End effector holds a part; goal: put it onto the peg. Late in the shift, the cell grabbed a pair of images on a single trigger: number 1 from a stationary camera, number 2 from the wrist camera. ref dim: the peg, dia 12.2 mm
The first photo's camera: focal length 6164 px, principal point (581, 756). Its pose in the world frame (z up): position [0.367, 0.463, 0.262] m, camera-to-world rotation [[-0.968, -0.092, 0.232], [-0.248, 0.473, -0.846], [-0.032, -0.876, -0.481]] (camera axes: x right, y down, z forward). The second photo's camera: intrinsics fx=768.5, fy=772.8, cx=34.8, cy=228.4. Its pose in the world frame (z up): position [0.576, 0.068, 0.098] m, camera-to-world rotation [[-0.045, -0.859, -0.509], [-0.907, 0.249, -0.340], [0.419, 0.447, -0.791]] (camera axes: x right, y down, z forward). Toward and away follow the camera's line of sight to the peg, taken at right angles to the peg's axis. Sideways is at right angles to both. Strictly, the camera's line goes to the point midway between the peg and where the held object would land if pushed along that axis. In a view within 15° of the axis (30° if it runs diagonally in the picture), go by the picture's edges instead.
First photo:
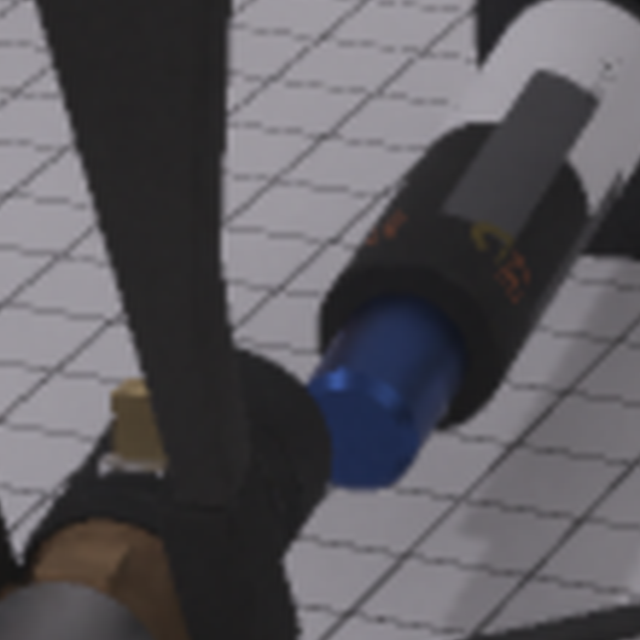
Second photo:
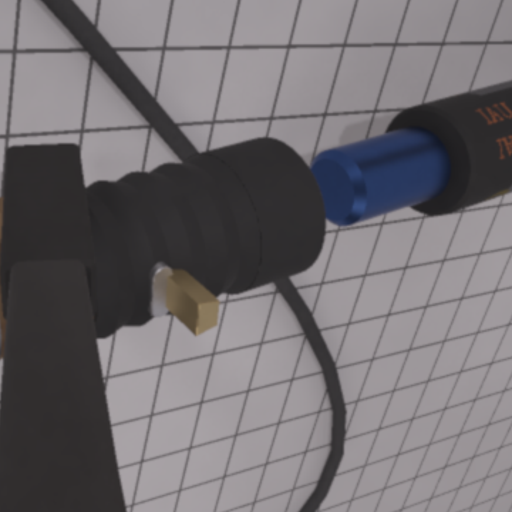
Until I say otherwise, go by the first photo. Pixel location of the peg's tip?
(349, 437)
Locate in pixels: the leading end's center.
(230, 441)
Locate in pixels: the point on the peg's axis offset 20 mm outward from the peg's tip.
(285, 535)
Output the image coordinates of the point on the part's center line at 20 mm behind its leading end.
(160, 542)
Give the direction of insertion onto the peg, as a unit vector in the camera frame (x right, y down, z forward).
[0.25, -0.47, 0.85]
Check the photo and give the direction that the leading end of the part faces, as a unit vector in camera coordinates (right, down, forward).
[0.25, -0.47, 0.85]
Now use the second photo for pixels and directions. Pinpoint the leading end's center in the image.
(276, 205)
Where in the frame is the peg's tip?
(330, 190)
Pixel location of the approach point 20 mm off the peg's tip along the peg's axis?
(222, 222)
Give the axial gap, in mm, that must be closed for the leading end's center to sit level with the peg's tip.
17 mm
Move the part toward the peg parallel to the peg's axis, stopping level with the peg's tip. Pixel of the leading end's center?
(373, 176)
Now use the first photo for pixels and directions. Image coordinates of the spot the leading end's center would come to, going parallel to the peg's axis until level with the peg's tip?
(286, 358)
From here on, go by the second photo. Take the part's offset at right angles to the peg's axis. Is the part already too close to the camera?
Yes
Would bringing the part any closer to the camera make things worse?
Yes
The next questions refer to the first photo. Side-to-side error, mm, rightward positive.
-9 mm
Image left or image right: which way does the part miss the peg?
Image left
